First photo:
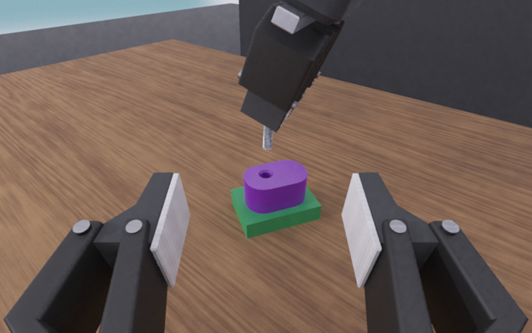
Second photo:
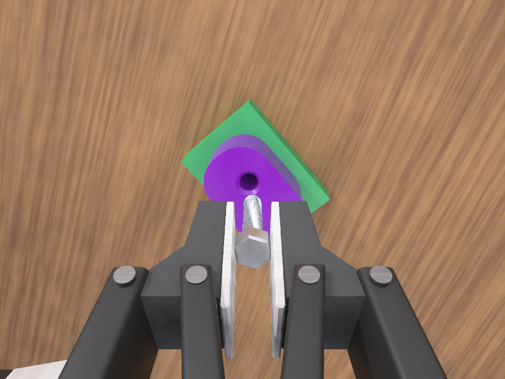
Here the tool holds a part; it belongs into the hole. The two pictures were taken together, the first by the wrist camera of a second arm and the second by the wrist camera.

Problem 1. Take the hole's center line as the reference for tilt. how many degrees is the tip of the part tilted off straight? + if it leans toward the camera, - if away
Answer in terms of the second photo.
+1.9°
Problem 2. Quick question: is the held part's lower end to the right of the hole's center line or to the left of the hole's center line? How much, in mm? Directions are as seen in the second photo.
Right, 2 mm
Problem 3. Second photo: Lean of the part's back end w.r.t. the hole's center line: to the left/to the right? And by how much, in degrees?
Right, 2.4°
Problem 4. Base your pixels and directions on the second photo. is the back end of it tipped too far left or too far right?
right
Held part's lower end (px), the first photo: [267, 147]
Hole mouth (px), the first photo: [265, 173]
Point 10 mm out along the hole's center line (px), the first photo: [266, 161]
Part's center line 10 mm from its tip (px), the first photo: [268, 133]
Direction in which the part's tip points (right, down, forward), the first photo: [-0.06, 0.83, 0.55]
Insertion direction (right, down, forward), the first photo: [-0.01, 0.82, 0.57]
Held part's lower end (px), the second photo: [252, 202]
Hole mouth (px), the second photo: [248, 183]
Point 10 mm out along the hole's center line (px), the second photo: [247, 192]
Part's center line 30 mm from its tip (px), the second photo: [252, 249]
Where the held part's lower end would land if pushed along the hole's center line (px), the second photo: [254, 183]
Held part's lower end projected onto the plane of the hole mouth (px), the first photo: [266, 171]
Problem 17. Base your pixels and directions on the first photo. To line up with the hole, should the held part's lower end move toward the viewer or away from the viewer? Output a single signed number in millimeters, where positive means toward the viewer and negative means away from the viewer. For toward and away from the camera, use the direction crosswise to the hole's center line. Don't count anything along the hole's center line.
2
